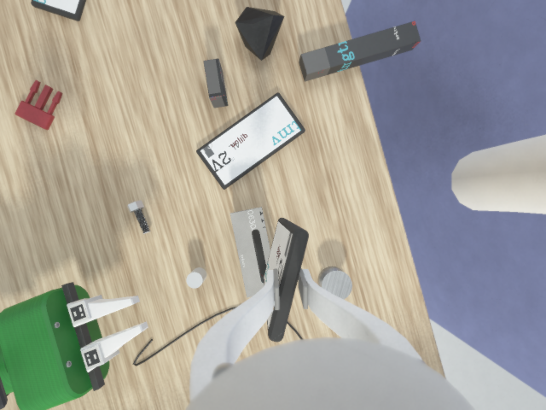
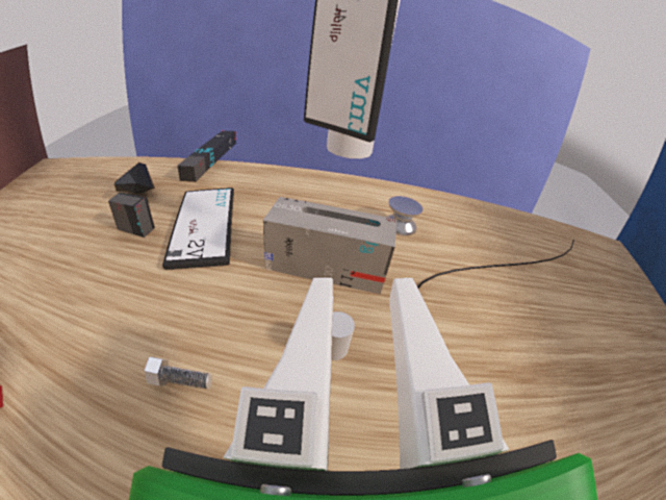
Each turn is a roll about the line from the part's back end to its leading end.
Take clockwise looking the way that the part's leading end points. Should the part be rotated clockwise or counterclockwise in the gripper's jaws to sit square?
counterclockwise
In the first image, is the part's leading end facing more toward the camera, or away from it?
away
